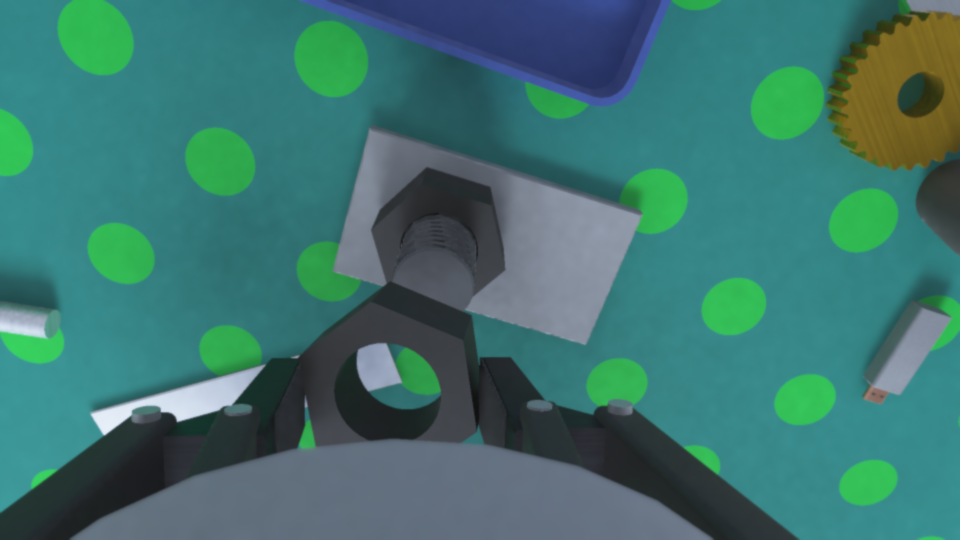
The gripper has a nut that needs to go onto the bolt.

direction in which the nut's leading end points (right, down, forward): [0.09, -0.21, 0.97]
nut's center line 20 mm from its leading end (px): (387, 394)
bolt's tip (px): (433, 287)
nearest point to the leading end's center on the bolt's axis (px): (427, 324)
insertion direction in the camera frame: [0.00, -0.39, 0.92]
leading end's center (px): (404, 364)
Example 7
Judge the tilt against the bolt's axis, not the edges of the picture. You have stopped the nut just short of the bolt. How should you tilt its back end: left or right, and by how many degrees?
Right, 7°
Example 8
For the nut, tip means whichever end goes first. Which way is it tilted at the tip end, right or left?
right
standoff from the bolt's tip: 22.2 mm
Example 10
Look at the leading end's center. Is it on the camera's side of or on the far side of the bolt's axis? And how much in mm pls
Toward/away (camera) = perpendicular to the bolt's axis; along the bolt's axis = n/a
far side, 12.6 mm
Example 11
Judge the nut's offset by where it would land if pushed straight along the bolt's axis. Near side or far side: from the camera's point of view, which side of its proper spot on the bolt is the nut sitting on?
Far side
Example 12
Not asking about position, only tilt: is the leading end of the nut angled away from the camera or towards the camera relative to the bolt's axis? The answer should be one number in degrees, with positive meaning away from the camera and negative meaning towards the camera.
10
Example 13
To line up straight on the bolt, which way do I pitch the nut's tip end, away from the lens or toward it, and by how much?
Toward the lens, 10°
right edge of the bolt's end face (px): (471, 293)
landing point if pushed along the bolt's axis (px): (412, 323)
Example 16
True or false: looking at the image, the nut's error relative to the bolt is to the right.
False
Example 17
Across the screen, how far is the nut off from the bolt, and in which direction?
4.0 mm to the left
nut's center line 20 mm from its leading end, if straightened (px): (395, 409)
